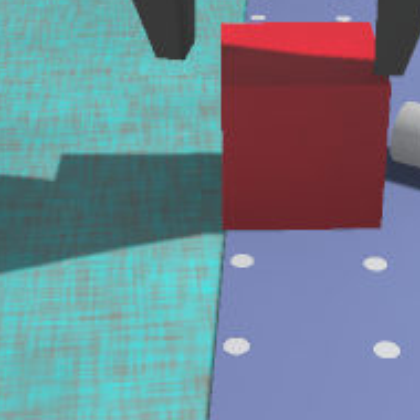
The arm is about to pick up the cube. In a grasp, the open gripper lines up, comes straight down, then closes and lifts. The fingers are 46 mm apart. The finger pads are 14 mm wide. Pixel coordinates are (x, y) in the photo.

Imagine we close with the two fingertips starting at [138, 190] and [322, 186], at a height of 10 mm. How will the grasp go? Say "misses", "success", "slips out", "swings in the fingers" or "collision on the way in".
collision on the way in
